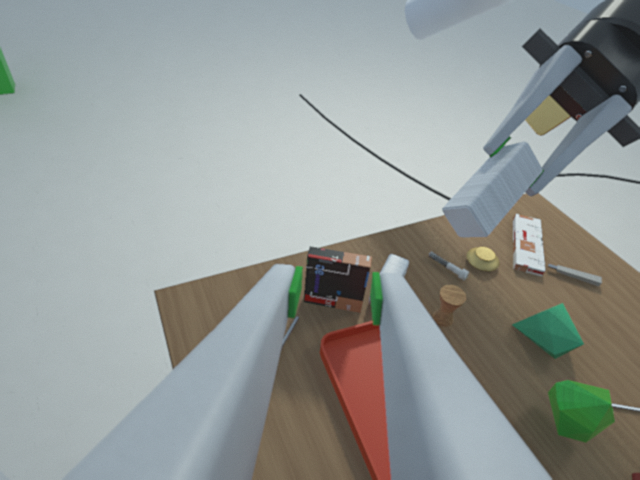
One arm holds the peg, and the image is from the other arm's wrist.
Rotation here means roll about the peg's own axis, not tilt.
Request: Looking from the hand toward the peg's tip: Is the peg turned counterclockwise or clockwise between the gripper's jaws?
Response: counterclockwise
